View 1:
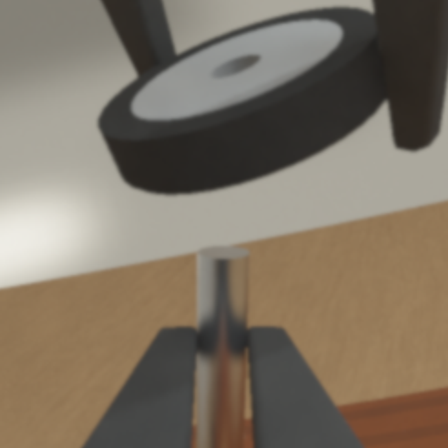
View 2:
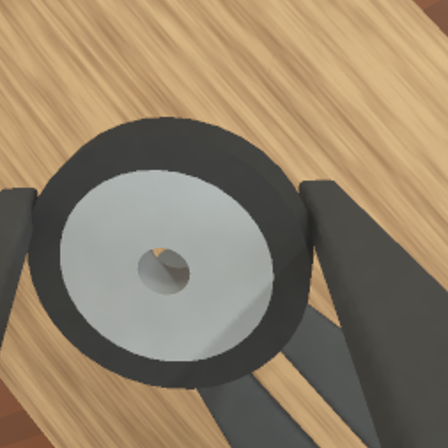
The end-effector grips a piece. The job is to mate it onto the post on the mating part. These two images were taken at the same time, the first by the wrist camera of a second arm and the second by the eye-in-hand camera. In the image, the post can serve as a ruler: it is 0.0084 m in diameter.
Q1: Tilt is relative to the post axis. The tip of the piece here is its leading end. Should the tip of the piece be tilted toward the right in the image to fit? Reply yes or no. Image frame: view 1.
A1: no
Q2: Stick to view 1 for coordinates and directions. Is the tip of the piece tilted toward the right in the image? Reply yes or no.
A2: yes
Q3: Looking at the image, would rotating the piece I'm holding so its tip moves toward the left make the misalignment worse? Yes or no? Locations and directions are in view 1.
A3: No
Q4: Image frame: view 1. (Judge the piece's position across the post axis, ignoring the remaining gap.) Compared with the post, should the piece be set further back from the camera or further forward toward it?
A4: Further forward
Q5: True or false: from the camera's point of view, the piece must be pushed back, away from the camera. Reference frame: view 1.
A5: False
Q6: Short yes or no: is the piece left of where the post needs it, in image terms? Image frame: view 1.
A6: No
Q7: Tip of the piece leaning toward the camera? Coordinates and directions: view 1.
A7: No
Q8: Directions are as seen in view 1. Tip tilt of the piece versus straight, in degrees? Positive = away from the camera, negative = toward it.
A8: +15°
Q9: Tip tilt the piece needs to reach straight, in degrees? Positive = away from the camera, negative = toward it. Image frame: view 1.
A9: -15°
